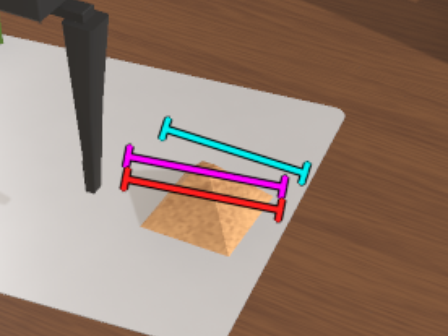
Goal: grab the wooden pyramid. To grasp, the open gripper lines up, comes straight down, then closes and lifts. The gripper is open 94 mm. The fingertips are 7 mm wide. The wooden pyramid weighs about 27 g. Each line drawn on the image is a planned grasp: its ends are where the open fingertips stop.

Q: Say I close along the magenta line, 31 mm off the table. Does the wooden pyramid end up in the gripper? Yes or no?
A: No
